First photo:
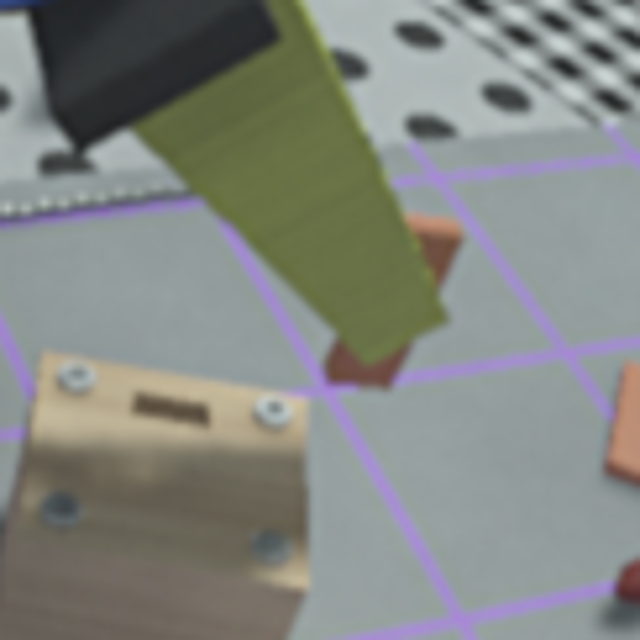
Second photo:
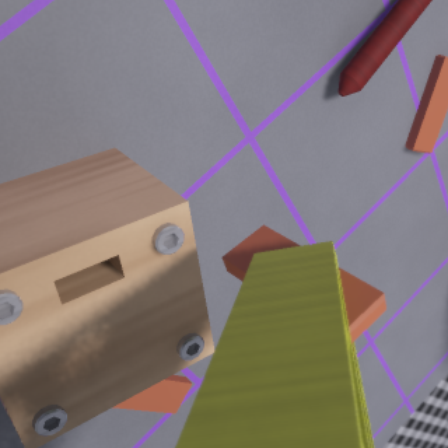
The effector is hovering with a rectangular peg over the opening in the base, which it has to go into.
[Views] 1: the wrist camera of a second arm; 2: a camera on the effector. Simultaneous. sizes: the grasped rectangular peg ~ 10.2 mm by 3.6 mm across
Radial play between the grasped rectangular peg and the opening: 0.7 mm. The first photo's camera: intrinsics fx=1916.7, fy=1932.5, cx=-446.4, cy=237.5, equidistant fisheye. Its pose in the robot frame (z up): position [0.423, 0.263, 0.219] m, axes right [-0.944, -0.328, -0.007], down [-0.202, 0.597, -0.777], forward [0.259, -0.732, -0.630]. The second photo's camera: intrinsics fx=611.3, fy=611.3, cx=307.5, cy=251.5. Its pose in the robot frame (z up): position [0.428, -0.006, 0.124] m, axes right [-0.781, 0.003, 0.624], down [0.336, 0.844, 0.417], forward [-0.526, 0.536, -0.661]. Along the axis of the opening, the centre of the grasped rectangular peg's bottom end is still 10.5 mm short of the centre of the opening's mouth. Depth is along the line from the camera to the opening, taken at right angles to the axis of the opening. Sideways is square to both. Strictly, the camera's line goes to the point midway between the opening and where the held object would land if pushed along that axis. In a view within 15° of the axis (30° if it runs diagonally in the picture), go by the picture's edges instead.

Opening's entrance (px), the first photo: [171, 409]
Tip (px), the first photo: [354, 381]
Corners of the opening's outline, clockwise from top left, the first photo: [133, 390], [210, 404], [209, 428], [131, 414]
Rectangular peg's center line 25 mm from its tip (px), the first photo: [417, 249]
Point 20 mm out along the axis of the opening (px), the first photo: [200, 303]
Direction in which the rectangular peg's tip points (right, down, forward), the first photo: [-0.08, 0.74, 0.66]
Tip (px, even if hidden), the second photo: [243, 246]
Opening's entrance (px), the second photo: [90, 279]
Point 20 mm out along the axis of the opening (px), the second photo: [142, 338]
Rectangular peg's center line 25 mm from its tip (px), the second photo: [344, 308]
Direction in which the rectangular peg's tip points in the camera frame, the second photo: [-0.70, -0.40, 0.60]
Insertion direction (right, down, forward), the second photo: [-0.62, -0.42, 0.66]
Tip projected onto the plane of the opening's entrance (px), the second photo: [213, 224]
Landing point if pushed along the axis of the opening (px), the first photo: [335, 434]
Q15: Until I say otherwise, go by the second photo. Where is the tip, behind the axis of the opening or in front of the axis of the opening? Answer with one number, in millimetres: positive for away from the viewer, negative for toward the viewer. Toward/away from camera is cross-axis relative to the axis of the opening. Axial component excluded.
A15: 11
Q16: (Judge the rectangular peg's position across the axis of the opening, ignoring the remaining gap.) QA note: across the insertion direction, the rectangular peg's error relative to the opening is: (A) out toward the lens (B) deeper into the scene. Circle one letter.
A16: B
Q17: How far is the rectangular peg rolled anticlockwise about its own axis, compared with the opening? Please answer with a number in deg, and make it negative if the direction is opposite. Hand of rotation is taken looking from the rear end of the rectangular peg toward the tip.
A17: 12.1
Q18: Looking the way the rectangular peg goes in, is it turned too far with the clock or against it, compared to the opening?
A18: Against it
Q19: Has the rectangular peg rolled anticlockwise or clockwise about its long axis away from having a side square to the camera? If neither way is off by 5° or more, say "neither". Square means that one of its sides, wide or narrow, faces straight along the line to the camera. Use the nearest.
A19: Clockwise
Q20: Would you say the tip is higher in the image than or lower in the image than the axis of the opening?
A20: Higher
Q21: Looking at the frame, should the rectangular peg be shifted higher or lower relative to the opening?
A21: Lower
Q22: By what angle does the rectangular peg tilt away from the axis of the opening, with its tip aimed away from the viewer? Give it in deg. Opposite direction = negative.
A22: -3.7
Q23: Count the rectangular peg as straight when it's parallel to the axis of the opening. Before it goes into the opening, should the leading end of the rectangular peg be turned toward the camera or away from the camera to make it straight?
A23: away
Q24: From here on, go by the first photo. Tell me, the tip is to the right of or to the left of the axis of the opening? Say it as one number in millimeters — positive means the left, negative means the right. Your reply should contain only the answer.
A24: -24
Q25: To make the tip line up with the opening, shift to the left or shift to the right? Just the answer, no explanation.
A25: Left
